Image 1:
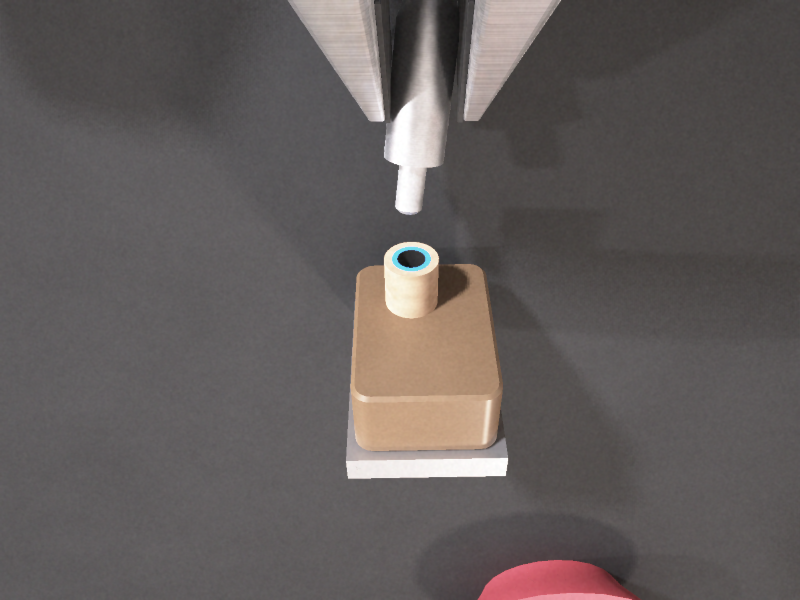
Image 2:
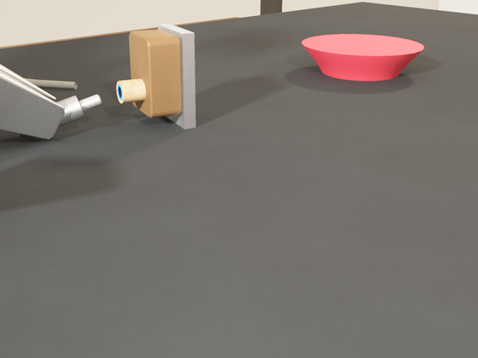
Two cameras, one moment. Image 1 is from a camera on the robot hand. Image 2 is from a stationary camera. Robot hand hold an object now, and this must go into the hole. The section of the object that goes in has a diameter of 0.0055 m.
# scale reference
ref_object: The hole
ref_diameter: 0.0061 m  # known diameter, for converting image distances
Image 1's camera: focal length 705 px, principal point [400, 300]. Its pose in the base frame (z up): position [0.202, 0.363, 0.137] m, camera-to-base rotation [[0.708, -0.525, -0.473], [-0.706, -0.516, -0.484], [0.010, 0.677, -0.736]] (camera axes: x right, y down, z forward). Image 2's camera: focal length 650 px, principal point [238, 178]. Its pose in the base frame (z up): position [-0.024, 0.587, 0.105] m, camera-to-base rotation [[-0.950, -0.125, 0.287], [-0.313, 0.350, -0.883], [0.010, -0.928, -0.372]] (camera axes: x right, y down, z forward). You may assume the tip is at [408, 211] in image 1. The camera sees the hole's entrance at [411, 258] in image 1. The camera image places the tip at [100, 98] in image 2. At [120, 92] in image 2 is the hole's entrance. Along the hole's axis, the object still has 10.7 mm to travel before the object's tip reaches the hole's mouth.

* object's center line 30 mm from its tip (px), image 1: [424, 58]
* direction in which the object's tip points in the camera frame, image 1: [-0.10, 0.89, 0.44]
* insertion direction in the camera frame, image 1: [0.02, 0.74, 0.68]
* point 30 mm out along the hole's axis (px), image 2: [62, 98]
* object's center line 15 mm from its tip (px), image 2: [72, 109]
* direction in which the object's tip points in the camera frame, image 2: [0.90, -0.38, 0.22]
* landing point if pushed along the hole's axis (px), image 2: [120, 96]
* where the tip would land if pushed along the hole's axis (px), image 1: [408, 252]
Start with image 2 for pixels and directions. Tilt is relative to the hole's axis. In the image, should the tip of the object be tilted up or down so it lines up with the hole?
down
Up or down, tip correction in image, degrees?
Down 14°
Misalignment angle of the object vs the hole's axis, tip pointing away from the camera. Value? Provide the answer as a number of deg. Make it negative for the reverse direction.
-11
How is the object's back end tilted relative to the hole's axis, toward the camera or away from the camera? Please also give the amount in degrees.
away, 11°
